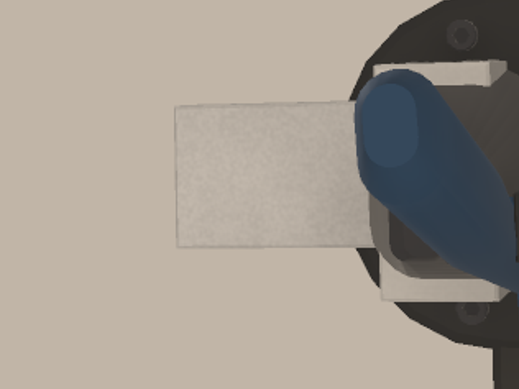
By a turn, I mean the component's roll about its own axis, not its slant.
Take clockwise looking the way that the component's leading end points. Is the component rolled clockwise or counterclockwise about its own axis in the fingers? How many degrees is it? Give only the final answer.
Clockwise, 6 degrees
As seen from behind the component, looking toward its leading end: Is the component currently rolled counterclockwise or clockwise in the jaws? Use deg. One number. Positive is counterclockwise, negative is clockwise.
-6
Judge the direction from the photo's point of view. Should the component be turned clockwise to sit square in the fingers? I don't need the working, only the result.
Yes
